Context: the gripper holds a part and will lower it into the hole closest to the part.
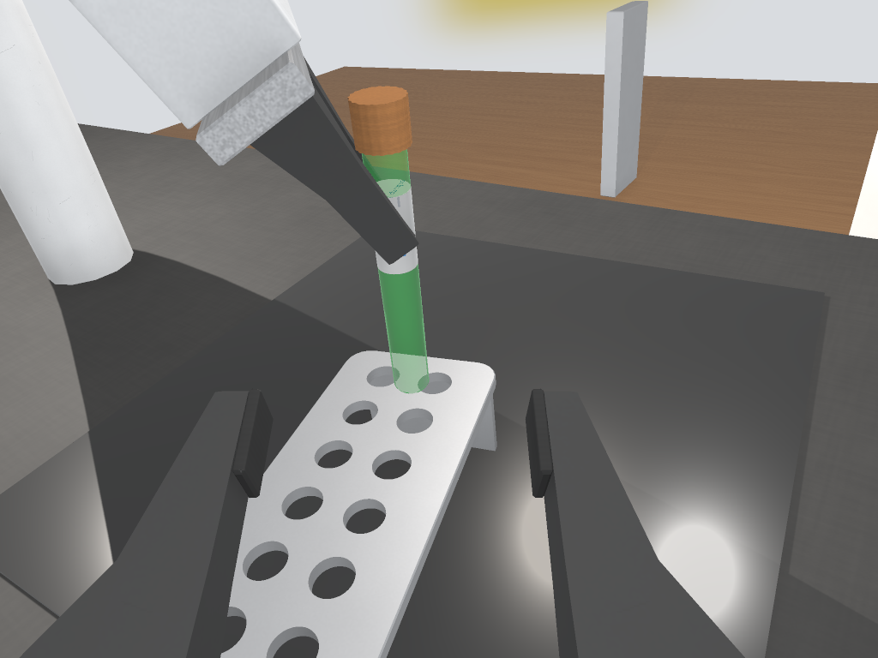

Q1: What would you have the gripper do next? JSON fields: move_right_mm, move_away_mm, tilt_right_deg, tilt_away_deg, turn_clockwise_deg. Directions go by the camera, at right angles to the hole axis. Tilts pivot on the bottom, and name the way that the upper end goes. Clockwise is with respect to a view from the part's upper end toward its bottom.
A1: {"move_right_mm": -1.3, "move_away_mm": -0.1, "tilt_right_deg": -2, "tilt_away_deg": 4, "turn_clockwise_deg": 0}
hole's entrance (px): (414, 420)
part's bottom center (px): (411, 382)
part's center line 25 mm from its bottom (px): (404, 324)
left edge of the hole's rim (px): (396, 424)
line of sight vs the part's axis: 48°
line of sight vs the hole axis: 49°
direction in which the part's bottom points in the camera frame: [0.06, 0.79, 0.61]
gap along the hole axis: 16.9 mm
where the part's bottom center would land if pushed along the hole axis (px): (418, 419)
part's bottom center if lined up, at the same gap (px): (408, 383)
